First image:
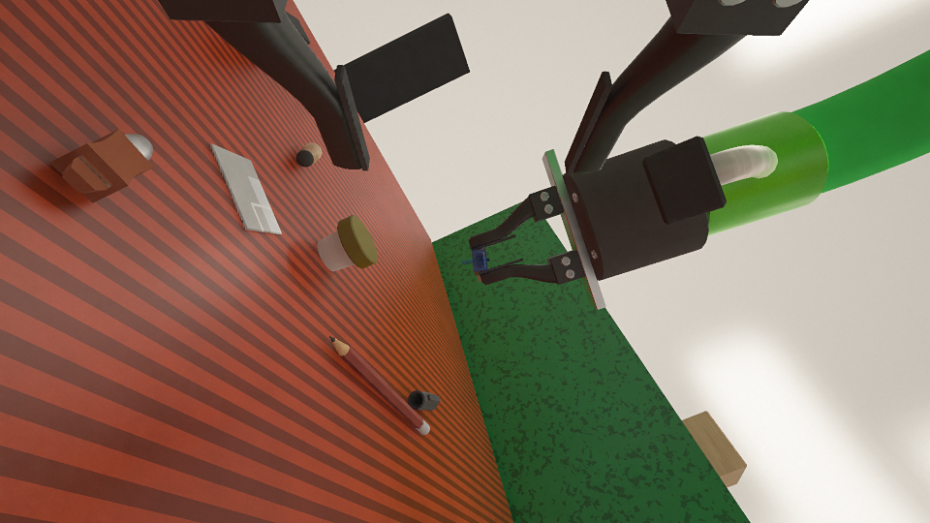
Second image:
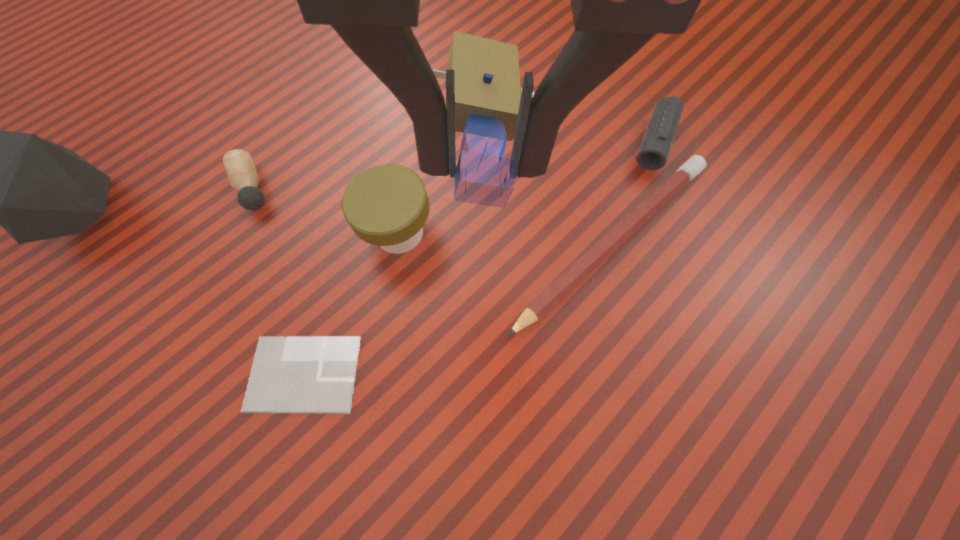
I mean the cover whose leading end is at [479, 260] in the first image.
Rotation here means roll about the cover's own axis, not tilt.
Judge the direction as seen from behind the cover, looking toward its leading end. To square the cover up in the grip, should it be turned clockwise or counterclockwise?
Clockwise
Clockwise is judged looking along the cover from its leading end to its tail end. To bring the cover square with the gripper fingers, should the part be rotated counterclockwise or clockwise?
Counterclockwise
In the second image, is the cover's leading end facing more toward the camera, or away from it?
Toward
